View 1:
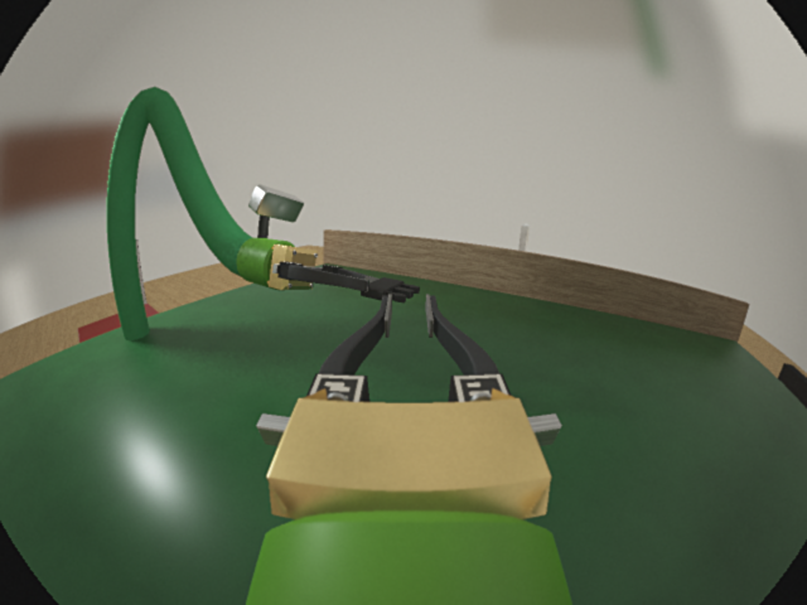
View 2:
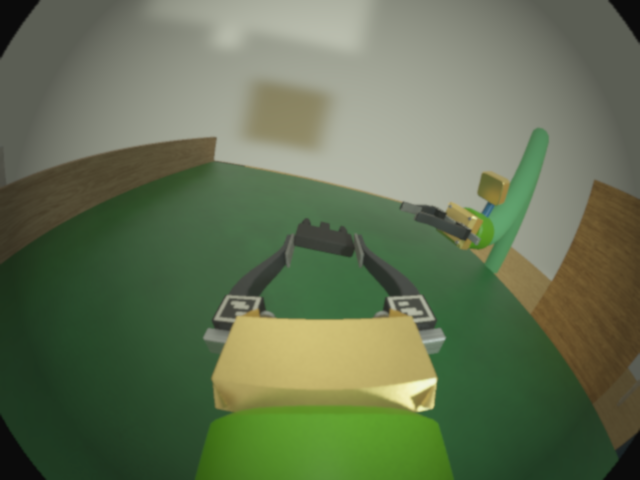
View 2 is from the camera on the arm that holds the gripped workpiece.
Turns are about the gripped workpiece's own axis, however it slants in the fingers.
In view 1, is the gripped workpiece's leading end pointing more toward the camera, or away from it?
toward

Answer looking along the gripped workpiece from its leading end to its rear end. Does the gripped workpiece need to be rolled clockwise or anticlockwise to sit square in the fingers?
clockwise

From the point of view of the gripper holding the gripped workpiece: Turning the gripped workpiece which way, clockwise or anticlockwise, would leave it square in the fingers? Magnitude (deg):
anticlockwise, 13 degrees

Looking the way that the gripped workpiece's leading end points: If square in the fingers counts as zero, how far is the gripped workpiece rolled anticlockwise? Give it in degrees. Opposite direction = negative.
-13
